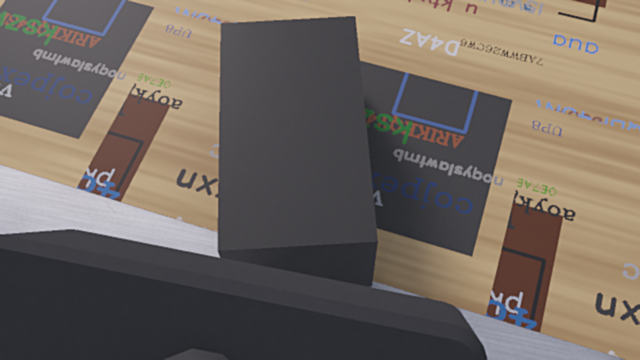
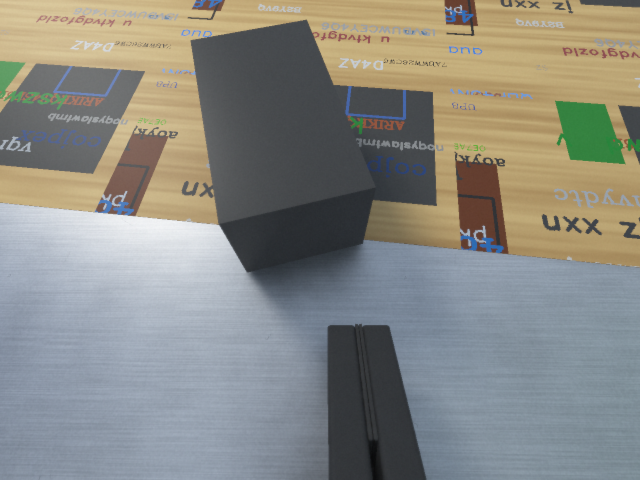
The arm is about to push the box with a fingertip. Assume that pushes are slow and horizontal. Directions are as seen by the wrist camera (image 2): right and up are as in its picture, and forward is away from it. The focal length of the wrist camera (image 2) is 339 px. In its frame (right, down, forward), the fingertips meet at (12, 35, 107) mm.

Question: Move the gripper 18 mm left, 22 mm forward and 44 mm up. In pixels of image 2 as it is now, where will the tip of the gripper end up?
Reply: (301, 217)

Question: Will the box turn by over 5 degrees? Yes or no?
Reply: No

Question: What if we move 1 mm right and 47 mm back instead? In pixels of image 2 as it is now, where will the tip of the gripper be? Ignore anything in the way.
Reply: (389, 440)

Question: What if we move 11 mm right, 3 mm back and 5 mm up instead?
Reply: (394, 339)

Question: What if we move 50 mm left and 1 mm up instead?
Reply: (197, 348)

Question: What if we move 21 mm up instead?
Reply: (356, 286)
